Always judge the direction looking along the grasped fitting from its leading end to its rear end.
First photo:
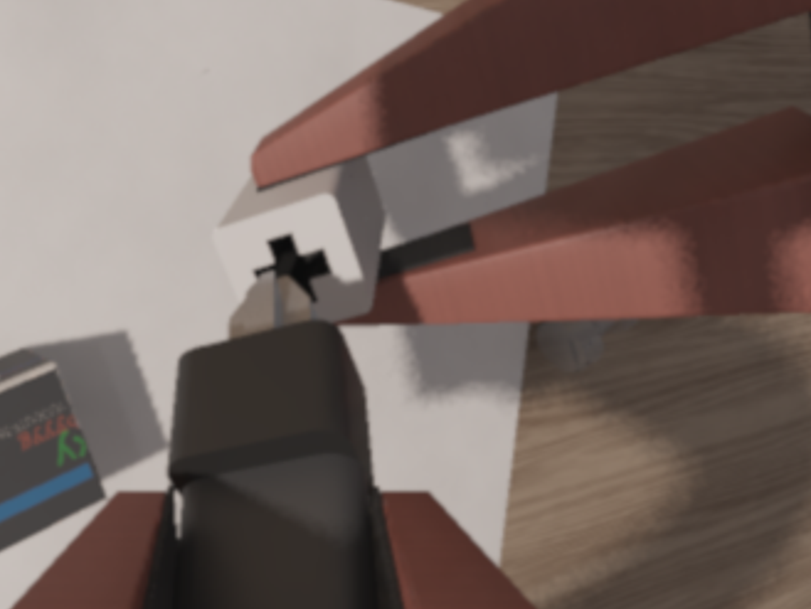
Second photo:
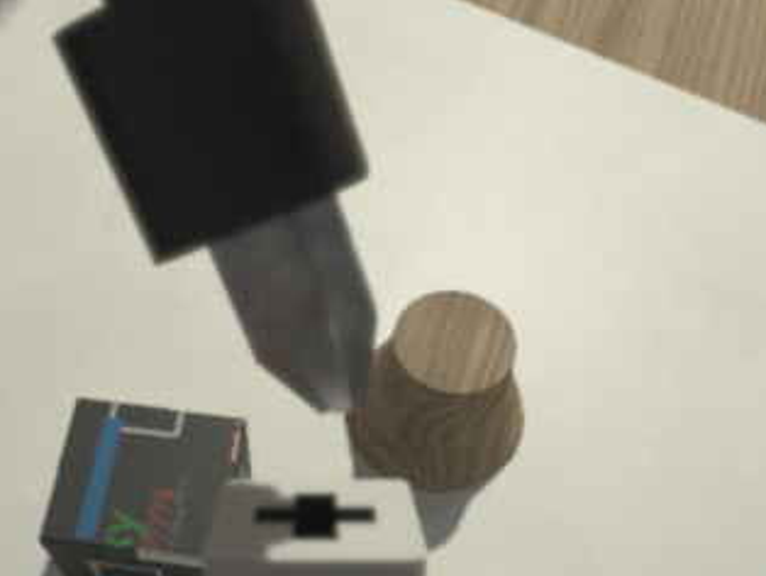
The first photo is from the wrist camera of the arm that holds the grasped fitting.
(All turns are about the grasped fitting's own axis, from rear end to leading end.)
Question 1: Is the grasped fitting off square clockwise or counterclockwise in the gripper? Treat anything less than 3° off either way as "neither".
clockwise

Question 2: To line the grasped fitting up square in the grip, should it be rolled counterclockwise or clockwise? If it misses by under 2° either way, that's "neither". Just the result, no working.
counterclockwise
